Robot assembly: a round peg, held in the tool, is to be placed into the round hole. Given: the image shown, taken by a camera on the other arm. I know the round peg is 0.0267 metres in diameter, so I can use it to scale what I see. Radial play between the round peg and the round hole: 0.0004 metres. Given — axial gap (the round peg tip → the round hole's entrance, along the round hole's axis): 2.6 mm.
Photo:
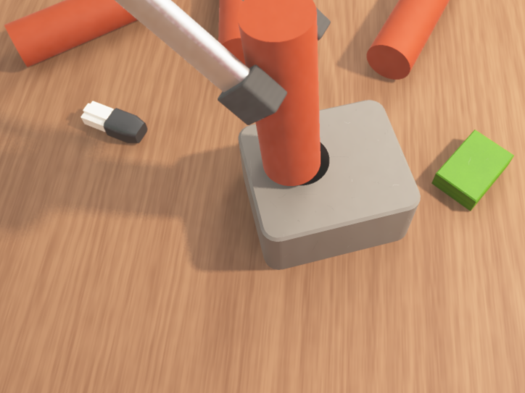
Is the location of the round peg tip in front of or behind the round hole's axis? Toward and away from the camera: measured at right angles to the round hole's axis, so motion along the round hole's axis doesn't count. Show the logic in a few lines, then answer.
Tip at (291, 161), round hole at (300, 159)
Gap along the axis ≈ 2.6 mm
Pushed straight in, it lands at (291, 163)
Its miss has a component of 4.4 px toward the viewer
Scale that way ≈ 1.86 px/mm
Offset = 4.4 / 1.86 = 2.4 mm
Final answer: in front
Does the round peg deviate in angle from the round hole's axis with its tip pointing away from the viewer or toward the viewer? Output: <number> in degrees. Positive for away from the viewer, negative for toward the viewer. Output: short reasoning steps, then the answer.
If it were straight, the round peg would be seen about 30° from end-on
It's seen about 33° from end-on
Its tail end leans 33 - 30 = 3° away from the viewer, so its tip points toward the viewer
Final answer: -3
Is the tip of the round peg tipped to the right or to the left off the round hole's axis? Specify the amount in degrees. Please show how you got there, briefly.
Tip at (291, 161)
50 mm back along its center line: (284, 91)
If it were straight, that would be at (291, 96)
The difference has a component of 7.2 px to the left
At about 2.57 px/mm, that's 7.2 / 2.57 = 2.8 mm
Its tail end leans asin(2.8 / 50) = 3° that way, so its tip points to the right
Final answer: right, 3°
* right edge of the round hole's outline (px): (329, 160)
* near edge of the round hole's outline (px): (300, 185)
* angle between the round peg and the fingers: 49°
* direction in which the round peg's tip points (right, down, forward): [0.06, 0.57, 0.82]
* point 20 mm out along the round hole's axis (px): (300, 136)
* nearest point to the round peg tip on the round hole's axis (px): (300, 156)
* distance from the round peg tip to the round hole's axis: 4.6 mm
